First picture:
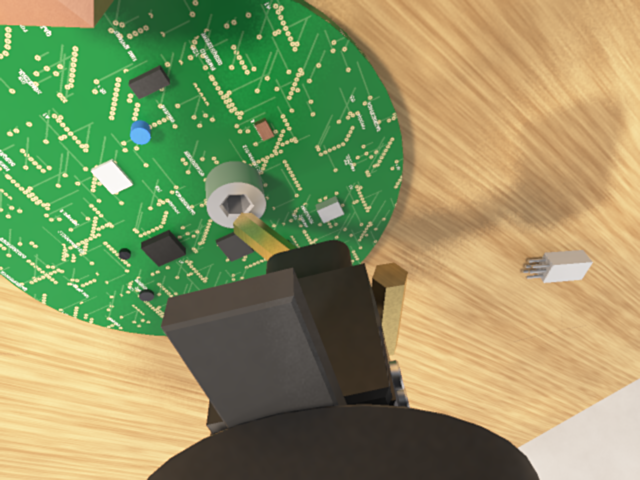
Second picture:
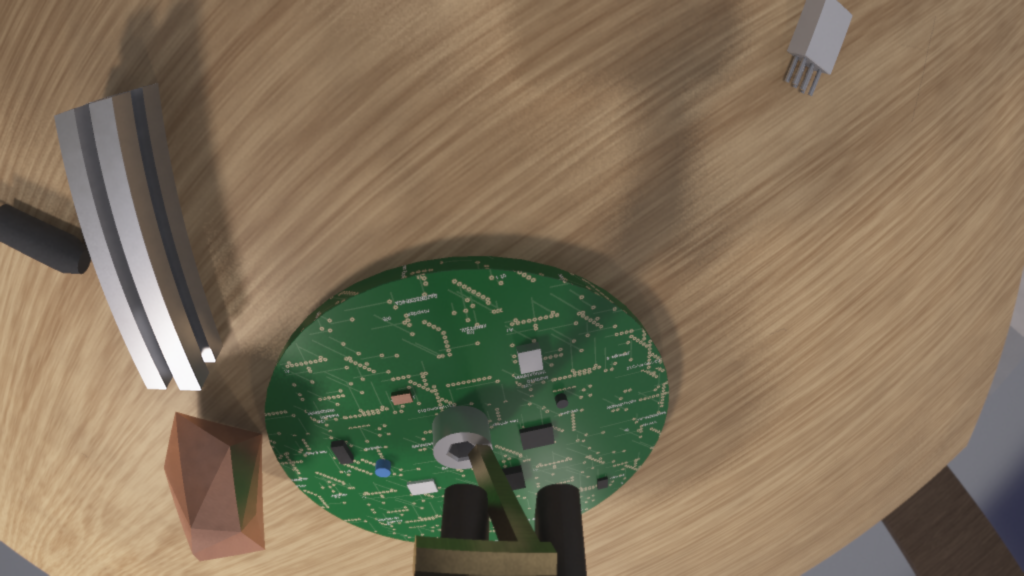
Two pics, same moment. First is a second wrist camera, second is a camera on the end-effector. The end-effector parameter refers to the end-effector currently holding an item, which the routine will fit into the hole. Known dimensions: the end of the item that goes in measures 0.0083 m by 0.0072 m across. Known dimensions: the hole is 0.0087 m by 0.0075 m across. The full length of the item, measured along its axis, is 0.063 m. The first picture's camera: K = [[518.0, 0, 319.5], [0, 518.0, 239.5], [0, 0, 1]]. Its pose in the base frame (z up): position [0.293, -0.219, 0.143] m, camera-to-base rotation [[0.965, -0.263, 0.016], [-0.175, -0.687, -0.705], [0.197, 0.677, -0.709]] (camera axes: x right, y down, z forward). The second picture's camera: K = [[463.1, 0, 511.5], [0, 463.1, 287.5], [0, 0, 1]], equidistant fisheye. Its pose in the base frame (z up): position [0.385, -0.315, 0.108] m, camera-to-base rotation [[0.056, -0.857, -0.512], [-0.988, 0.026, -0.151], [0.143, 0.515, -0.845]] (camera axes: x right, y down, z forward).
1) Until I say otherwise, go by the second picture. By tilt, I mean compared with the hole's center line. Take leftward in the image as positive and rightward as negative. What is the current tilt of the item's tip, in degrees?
5°

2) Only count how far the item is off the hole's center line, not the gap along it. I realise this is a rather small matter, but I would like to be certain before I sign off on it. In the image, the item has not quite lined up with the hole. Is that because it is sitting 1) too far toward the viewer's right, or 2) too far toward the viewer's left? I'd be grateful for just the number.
1

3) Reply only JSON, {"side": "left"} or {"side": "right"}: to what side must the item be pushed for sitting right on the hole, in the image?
{"side": "left"}

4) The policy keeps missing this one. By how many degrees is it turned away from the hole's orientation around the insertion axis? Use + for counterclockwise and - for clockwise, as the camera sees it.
-23°

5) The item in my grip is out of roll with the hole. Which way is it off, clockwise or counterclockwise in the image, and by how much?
Clockwise, by 23°.

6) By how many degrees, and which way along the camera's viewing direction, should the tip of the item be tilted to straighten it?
31° toward the camera

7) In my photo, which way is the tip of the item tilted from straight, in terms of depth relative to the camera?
Away from the camera
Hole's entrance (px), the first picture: [236, 206]
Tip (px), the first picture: [242, 222]
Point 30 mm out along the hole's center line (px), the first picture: [246, 277]
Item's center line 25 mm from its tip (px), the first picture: [293, 263]
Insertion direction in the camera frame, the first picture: [-0.20, -0.68, 0.71]
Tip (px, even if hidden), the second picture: [481, 455]
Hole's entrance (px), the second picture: [462, 451]
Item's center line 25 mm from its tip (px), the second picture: [495, 489]
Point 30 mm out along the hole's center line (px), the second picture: [471, 537]
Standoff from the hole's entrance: 1.8 mm
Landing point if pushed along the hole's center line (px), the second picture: [480, 450]
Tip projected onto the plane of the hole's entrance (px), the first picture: [241, 218]
